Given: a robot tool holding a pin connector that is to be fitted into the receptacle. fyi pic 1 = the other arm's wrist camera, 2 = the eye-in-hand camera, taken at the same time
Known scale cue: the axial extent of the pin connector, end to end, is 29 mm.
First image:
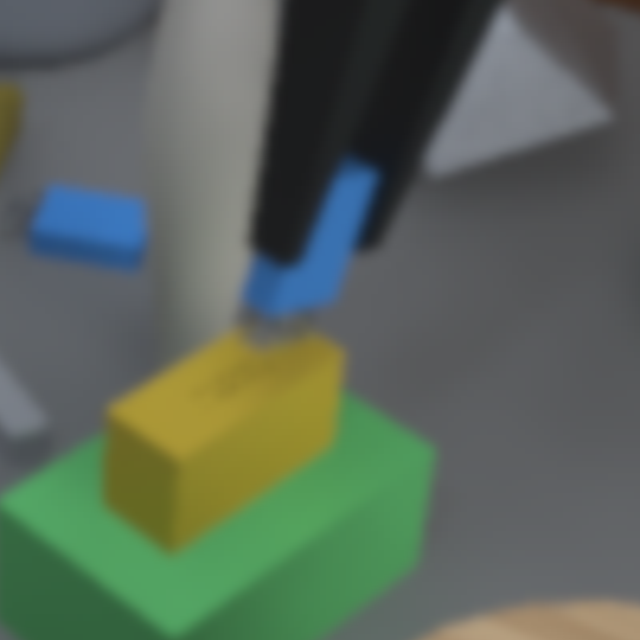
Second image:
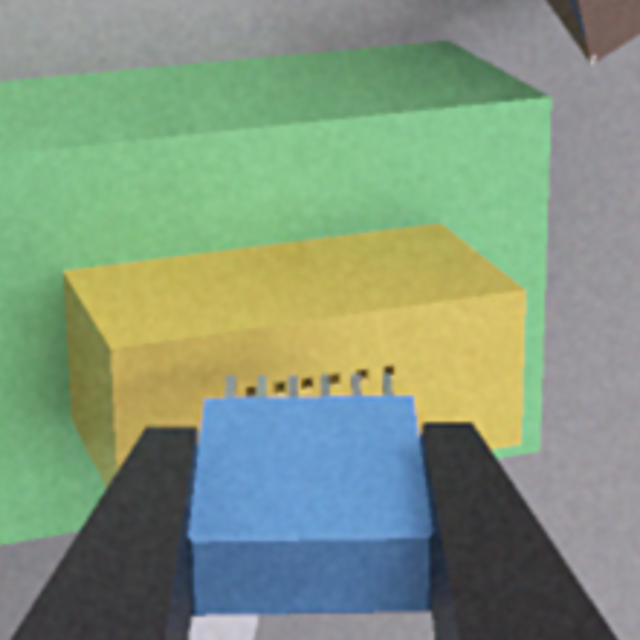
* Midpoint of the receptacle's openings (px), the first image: (232, 379)
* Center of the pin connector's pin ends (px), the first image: (273, 341)
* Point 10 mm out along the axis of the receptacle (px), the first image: (237, 328)
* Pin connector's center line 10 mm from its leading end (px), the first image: (292, 283)
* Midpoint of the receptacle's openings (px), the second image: (321, 395)
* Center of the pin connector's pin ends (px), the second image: (309, 393)
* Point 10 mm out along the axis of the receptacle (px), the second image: (361, 443)
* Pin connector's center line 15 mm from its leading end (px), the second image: (310, 478)
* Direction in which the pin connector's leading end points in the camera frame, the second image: [-0.03, -0.33, 0.95]
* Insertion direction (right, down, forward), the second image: [-0.34, -0.30, 0.89]
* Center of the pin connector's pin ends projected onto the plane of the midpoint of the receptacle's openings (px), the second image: (278, 356)
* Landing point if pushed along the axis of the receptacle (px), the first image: (269, 382)

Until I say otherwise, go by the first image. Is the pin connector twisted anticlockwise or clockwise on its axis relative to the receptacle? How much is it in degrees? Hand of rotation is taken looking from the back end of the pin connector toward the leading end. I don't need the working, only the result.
0°

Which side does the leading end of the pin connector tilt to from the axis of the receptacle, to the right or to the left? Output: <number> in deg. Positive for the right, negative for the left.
-11

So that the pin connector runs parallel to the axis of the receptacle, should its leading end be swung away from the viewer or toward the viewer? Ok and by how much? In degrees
Away, 15°

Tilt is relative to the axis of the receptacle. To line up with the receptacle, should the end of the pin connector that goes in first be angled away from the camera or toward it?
away

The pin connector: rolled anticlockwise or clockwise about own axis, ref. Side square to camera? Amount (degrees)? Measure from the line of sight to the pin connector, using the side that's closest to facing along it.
Clockwise, 31°
